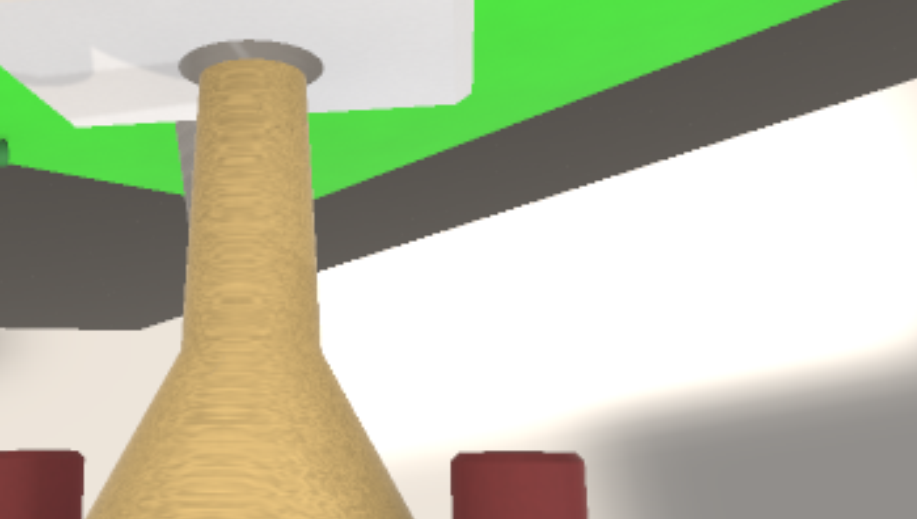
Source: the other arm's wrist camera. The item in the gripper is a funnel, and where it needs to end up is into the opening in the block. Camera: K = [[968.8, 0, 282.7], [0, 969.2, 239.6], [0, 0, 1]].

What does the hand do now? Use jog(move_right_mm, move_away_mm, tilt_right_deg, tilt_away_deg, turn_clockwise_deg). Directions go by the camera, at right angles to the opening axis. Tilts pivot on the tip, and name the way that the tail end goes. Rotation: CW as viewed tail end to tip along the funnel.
jog(-0.2, -1.7, 0, 0, 0)
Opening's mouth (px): [251, 69]
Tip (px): [252, 79]
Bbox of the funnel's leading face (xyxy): [200, 59, 305, 97]
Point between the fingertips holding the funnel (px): [247, 451]
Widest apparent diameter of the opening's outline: 145 px
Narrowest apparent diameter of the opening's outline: 54 px
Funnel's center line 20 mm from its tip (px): [251, 263]
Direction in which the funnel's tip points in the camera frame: [0.00, -0.98, 0.20]
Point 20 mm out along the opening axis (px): [250, 255]
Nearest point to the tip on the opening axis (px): [251, 73]
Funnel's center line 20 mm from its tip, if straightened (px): [251, 263]
